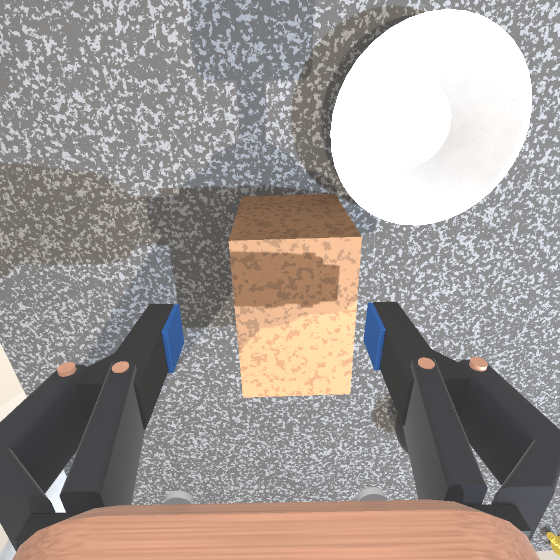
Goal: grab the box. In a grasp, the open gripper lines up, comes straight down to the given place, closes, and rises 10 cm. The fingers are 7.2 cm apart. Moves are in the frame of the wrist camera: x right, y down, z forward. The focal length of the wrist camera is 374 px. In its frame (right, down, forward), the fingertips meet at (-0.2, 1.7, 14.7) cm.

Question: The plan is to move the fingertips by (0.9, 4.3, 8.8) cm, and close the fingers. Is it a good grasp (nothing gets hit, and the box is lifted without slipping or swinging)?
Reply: No

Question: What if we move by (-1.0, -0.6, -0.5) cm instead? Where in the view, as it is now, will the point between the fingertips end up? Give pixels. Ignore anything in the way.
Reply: (246, 309)

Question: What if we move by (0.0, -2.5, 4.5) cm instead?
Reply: (275, 263)
